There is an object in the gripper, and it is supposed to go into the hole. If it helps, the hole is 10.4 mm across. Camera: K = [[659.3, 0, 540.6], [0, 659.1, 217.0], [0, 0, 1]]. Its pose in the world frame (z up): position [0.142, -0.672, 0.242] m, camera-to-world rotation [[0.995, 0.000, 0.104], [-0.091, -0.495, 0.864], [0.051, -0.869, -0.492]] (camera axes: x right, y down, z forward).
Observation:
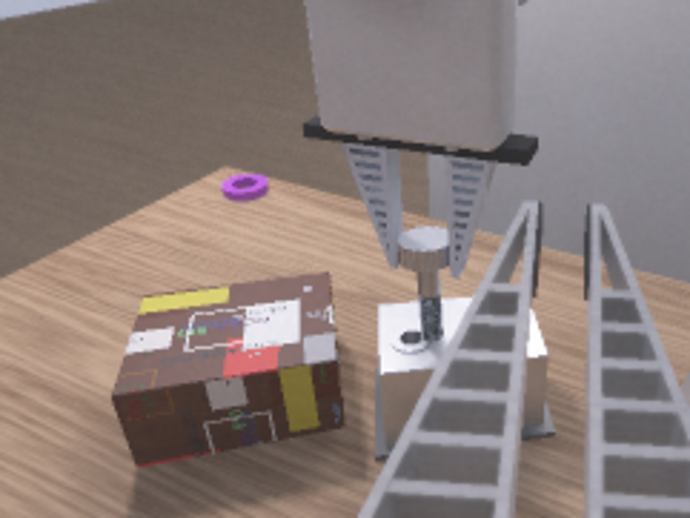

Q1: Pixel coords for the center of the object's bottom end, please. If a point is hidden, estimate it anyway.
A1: [432, 336]
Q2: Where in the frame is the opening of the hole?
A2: [411, 337]
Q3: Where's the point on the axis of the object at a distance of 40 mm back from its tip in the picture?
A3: [427, 257]
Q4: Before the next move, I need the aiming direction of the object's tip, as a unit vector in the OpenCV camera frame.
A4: [-0.01, 0.91, 0.41]
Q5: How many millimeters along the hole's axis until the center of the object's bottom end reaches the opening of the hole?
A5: 0.6 mm
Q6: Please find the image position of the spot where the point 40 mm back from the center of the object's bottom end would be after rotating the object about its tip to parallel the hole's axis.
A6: [429, 261]
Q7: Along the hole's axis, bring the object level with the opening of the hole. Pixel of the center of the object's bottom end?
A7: [432, 337]
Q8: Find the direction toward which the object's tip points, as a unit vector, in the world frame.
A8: [0.03, -0.09, -1.00]
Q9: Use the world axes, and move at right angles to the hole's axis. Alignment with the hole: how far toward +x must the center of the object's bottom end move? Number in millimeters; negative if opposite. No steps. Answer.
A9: -9.3
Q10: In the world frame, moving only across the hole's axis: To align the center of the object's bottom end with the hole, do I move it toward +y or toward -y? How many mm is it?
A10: +y, 0.2 mm
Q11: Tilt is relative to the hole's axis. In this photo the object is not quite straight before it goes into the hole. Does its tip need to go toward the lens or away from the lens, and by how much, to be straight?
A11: Away from the lens, 6°
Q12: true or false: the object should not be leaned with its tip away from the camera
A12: false
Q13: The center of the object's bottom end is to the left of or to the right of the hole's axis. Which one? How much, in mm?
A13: right, 9.2 mm
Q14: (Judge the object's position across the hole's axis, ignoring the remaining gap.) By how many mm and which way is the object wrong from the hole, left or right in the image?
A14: 9.2 mm right
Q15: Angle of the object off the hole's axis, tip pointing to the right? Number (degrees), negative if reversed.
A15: 1
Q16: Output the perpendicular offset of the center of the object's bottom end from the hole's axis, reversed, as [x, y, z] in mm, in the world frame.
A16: [-9.3, 0.2, 0.0]
